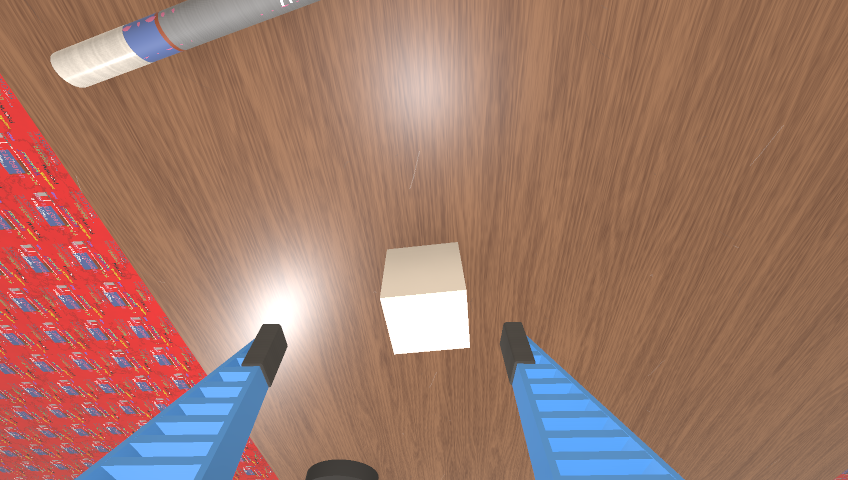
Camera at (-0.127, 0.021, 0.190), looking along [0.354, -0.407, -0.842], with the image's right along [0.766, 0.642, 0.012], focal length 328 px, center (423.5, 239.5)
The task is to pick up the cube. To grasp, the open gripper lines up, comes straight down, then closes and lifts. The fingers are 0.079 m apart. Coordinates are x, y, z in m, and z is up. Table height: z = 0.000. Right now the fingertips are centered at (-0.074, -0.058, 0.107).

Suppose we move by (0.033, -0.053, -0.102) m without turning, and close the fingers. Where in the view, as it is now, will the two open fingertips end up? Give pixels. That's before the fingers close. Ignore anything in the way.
(340, 283) and (449, 282)

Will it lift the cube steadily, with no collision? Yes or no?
No
